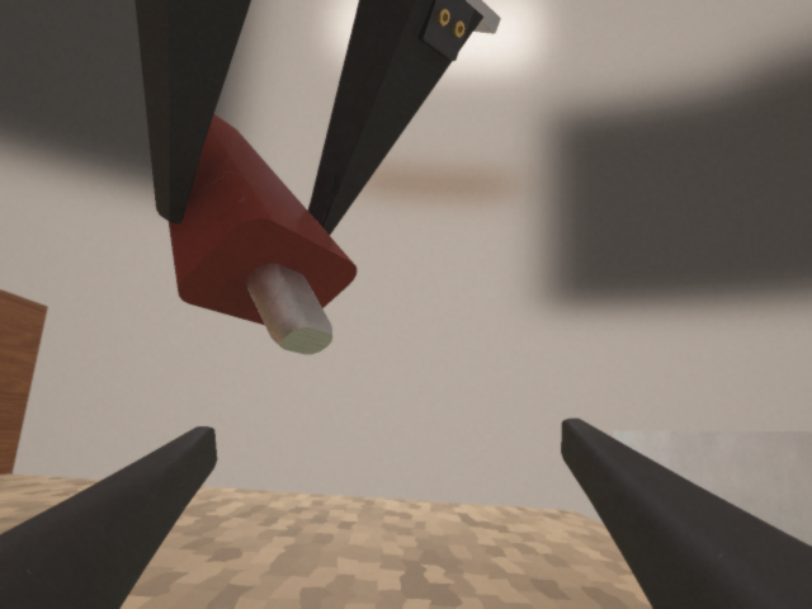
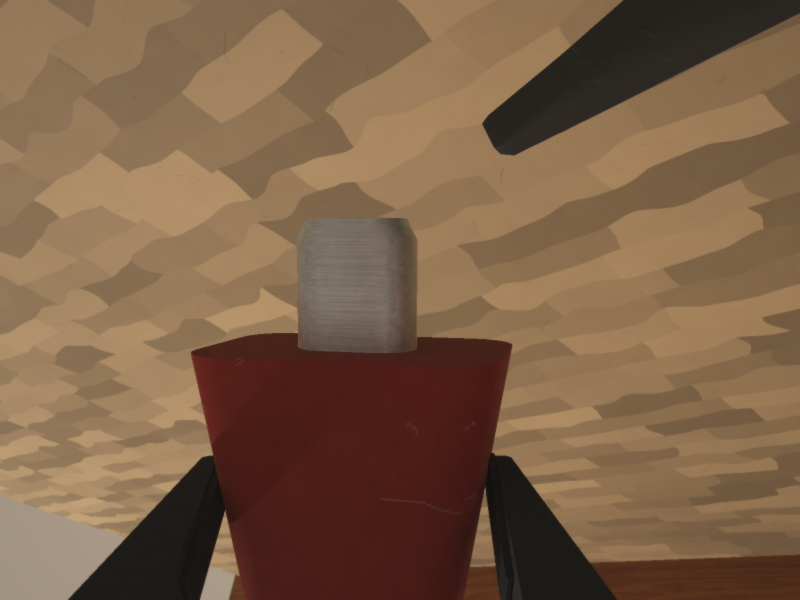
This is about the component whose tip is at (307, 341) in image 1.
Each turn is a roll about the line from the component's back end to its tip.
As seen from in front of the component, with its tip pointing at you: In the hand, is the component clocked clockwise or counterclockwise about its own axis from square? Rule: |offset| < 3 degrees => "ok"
clockwise

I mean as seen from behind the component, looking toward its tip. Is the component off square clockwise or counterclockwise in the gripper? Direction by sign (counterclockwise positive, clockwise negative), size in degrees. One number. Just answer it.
+14.1

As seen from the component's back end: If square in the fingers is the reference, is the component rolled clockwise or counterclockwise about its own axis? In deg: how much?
counterclockwise, 14.1 degrees

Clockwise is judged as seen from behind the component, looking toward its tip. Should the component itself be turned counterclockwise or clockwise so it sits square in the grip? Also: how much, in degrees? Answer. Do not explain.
clockwise, 14.1 degrees
